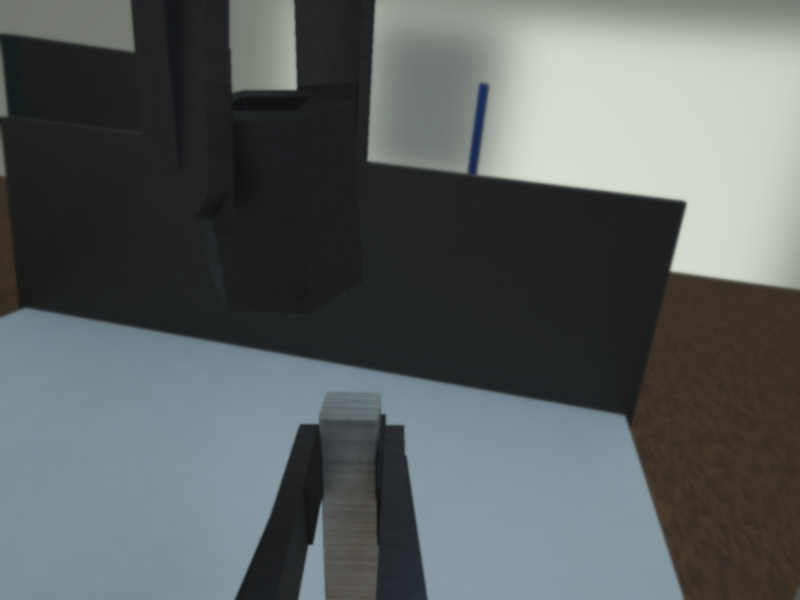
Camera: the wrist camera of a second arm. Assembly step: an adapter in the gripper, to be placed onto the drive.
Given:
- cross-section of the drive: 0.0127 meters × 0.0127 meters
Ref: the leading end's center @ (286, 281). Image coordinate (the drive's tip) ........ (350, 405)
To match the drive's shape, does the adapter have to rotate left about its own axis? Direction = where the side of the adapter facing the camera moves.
No

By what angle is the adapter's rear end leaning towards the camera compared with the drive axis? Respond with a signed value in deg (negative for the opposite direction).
10.2

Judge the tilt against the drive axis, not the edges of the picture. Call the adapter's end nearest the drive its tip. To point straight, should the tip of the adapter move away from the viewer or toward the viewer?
toward
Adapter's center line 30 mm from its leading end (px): (270, 133)
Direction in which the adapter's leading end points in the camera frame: [0.01, 0.88, 0.48]
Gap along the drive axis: 28.8 mm
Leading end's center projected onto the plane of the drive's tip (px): (292, 407)
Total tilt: 10.5 degrees
